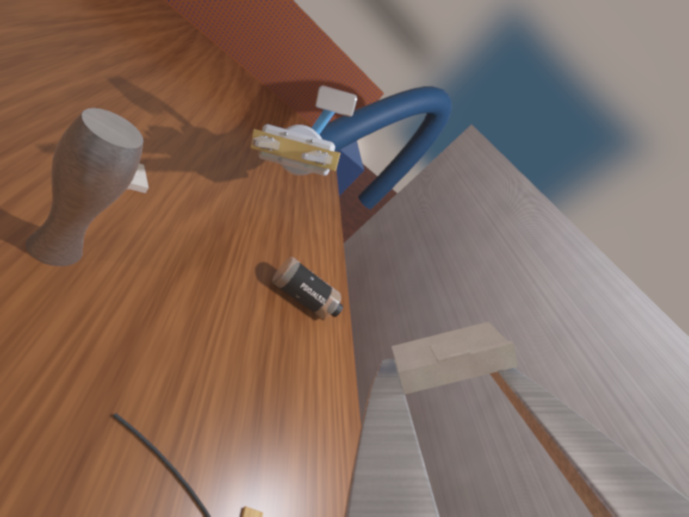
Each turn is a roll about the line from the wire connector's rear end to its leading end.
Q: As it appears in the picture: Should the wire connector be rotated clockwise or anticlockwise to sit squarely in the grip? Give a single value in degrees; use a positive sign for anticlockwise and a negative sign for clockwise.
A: -15.6
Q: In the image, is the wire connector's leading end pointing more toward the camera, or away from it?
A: Away
